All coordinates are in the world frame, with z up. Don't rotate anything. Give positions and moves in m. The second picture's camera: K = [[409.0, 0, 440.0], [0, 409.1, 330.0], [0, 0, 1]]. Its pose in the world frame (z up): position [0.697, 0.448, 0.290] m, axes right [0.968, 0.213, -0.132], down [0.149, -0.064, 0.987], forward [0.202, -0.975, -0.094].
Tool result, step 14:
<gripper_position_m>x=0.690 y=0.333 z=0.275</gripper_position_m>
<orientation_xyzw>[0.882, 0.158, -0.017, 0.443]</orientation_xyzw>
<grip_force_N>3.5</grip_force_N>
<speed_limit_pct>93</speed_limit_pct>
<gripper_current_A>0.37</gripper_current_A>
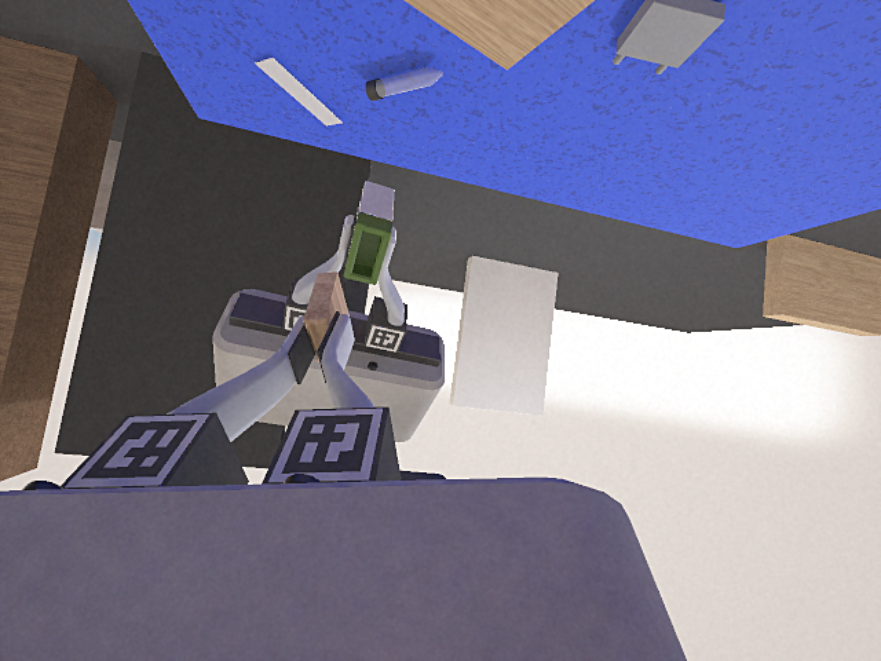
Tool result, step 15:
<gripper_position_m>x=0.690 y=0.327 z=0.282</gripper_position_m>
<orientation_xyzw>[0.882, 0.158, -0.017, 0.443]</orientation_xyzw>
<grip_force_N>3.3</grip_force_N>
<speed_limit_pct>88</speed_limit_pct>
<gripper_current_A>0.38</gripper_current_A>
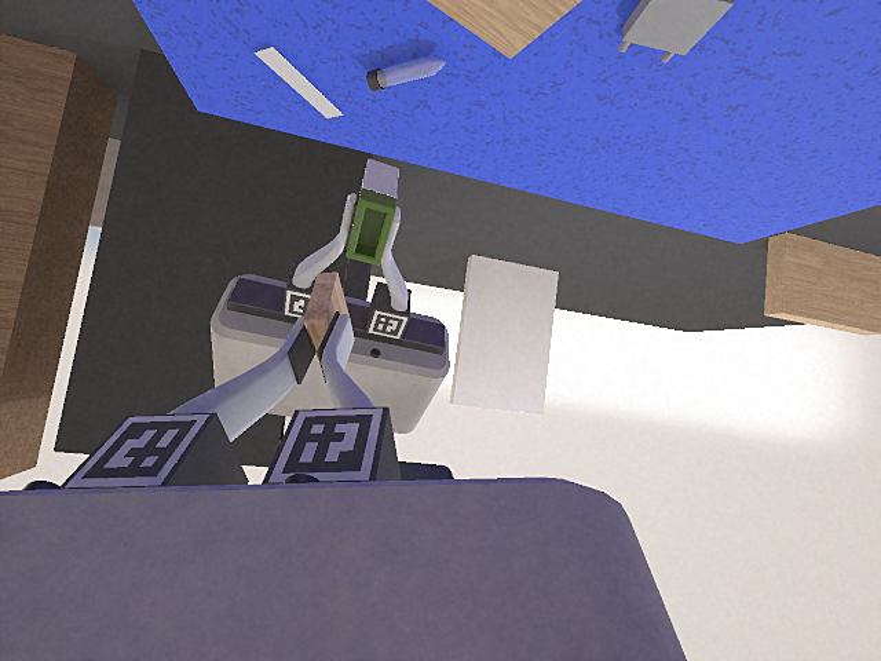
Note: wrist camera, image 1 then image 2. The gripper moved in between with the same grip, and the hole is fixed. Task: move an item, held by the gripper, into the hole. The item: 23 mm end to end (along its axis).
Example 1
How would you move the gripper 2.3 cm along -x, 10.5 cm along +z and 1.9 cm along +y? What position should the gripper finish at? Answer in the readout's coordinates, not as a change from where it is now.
x=0.667 y=0.346 z=0.387
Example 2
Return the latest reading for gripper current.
0.38 A
